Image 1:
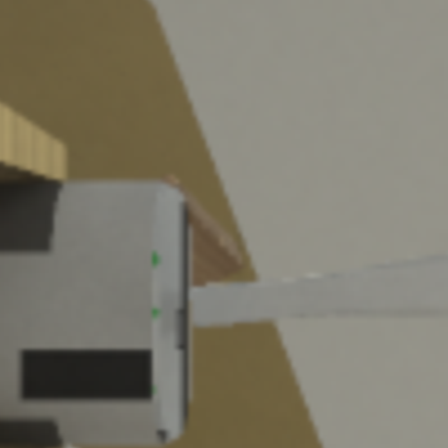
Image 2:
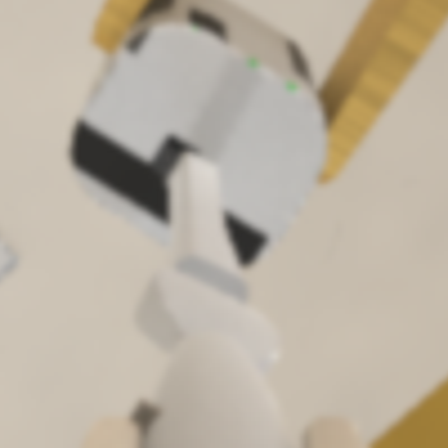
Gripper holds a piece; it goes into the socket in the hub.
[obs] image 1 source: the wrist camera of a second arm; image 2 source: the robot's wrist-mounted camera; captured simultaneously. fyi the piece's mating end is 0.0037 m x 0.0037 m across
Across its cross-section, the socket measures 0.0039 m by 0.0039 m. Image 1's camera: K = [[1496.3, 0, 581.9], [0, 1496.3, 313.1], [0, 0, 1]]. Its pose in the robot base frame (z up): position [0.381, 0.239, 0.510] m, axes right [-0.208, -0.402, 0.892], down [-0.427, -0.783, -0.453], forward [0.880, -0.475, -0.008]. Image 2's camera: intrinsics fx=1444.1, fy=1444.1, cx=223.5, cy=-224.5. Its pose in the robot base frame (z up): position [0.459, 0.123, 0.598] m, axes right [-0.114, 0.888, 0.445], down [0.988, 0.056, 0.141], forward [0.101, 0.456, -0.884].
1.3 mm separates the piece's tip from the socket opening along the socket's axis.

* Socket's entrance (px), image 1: (179, 328)
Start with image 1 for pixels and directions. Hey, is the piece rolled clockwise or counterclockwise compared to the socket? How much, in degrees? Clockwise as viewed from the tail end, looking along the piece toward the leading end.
Can't tell exactly from this view: probably between 22° clockwise and 7° counterclockwise. I'd look again from closer, or from another side.
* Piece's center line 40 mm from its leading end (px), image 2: (212, 378)
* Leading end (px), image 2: (192, 174)
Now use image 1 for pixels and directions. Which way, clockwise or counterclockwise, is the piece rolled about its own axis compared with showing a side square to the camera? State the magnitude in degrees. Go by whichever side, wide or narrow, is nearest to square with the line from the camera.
Can't tell exactly from this view: somewhere between 6° clockwise and 47° counterclockwise. A closer look or another angle would help.
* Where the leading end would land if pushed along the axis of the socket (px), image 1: (179, 306)
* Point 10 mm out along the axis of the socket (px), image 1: (288, 328)
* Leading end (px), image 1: (193, 306)
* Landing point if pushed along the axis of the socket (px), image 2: (192, 170)
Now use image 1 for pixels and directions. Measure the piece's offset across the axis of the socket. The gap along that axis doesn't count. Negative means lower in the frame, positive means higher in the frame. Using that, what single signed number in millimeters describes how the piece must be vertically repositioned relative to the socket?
-2.1 mm
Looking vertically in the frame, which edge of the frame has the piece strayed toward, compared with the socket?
The top edge
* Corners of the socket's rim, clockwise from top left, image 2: (168, 131), (202, 152), (181, 186), (147, 165)
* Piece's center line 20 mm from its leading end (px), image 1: (407, 287)
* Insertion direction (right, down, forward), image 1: [-0.99, 0.00, -0.12]
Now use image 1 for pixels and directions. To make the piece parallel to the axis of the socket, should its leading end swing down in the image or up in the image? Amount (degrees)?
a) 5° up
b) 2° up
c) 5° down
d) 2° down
a
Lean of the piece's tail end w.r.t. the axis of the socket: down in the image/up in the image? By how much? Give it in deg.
Up, 5°
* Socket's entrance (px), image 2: (175, 159)
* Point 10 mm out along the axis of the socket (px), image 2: (171, 188)
